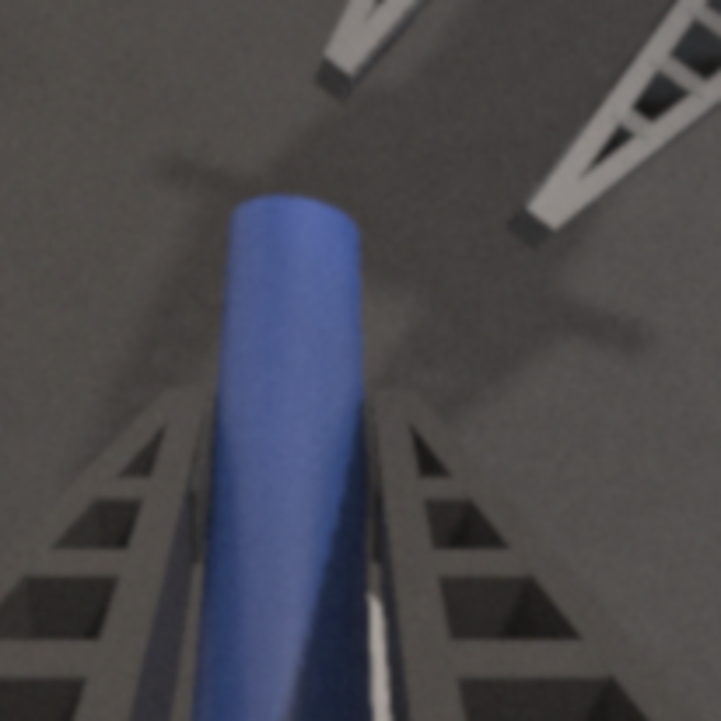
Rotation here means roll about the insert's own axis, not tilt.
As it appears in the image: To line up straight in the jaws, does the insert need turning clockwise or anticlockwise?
Anticlockwise

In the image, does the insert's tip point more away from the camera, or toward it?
Away
